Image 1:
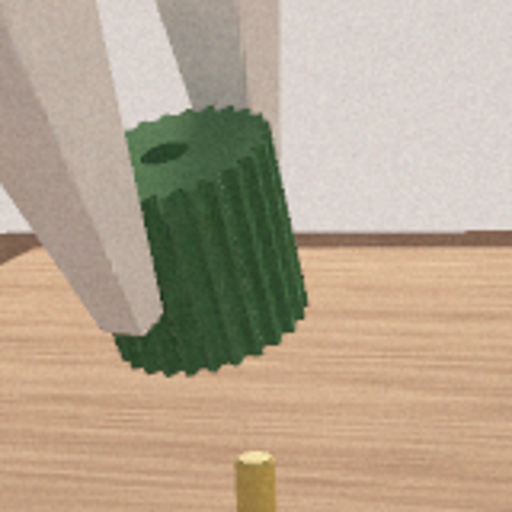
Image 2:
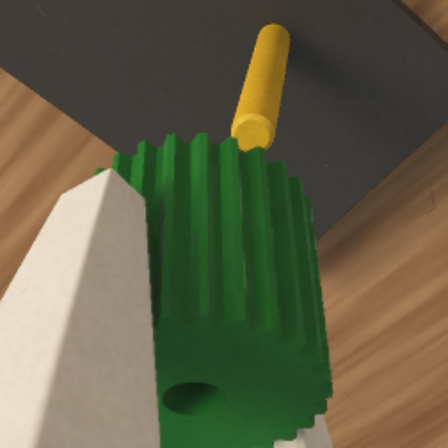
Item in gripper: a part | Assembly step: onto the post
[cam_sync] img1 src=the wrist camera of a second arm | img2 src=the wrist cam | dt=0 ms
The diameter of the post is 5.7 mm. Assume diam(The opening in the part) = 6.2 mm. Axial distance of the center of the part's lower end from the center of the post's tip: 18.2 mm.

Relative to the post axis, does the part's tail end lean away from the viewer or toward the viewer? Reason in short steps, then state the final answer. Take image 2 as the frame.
If it were straight, the part would be seen about 31° from end-on
It's seen about 46° from end-on
Its tail end leans 46 - 31 = 15° away from the viewer, so its leading end points toward the viewer
Answer: away

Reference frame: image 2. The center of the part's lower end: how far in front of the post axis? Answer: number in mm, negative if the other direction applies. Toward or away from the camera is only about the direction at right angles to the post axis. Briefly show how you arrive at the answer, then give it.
Image 2: leading end at (194, 222), post at (252, 135)
Image 1: leading end at (211, 322), post at (254, 456)
Let g be the gap along the axis, d the offset away from image 2's camera, and s the offset to the right in image 2
s ≈ -3.9 mm
In image 2 it looks 10.9 mm out along the axis: 0.41 g + 0.91 d + 0.04 s = 10.9
In image 1 it looks 18.1 mm out along the axis: 0.94 g - 0.08 d - 0.33 s = 18.1
Solving: g = 18.2 mm, d = 3.9 mm
Answer: -3.9

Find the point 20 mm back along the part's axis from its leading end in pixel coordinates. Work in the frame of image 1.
(171, 179)

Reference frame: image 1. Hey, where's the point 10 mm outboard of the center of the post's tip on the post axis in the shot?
(251, 386)

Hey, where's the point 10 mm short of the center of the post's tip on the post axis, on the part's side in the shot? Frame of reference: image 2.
(244, 169)

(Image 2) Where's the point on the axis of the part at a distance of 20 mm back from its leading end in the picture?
(194, 370)

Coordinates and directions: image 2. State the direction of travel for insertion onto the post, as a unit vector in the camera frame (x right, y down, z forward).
[0.13, -0.62, 0.77]

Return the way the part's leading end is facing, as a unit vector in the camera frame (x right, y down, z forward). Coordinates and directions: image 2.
[-0.01, -0.82, 0.58]

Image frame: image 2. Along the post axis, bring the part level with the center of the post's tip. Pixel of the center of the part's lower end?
(215, 154)

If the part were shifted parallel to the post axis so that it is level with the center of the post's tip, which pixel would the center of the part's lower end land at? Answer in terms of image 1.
(219, 451)
